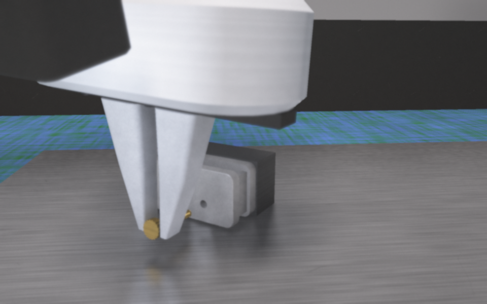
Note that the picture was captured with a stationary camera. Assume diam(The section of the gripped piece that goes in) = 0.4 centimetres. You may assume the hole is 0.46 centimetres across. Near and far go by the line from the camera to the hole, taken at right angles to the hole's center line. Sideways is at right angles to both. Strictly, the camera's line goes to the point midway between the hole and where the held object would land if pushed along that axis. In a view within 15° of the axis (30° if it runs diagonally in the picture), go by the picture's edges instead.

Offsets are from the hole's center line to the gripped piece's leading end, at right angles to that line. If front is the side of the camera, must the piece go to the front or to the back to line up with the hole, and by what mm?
To the front, 3 mm.
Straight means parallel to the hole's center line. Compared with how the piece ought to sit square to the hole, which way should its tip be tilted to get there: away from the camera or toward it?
Toward it
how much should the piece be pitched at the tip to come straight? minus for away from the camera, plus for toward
+4°
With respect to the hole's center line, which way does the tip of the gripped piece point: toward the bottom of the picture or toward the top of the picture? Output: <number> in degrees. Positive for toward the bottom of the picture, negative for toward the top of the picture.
4
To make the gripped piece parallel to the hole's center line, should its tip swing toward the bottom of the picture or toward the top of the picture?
Up
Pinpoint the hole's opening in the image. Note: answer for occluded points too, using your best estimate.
(203, 204)
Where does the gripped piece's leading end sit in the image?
(188, 213)
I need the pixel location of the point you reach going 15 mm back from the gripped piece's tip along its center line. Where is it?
(170, 221)
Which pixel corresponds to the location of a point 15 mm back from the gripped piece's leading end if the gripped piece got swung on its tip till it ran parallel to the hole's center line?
(169, 223)
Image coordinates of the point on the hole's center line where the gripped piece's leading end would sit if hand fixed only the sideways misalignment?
(192, 210)
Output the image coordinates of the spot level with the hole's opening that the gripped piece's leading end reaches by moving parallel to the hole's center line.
(199, 206)
